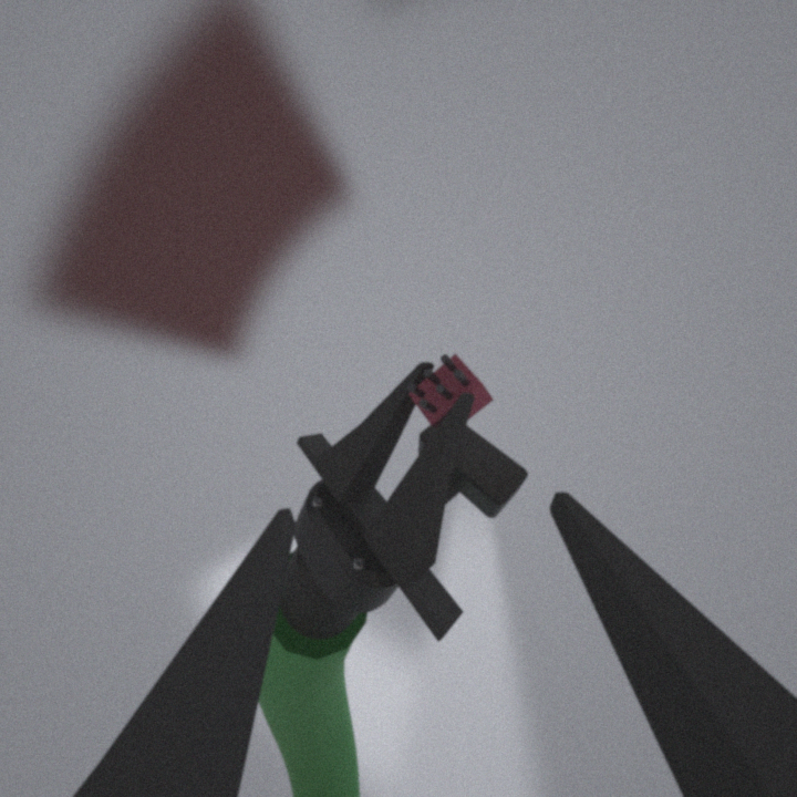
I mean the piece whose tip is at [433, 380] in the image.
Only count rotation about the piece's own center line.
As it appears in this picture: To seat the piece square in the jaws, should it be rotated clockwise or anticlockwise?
Anticlockwise
